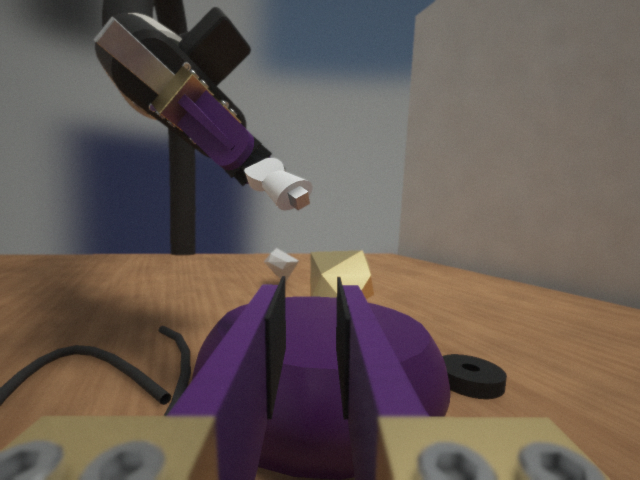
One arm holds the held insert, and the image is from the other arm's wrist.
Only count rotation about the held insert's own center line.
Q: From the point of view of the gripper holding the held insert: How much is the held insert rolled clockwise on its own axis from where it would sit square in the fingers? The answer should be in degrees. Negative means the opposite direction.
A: -29

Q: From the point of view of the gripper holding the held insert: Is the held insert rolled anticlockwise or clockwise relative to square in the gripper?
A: anticlockwise

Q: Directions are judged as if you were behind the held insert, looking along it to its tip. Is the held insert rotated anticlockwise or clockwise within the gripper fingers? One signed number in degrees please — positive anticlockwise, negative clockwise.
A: 29
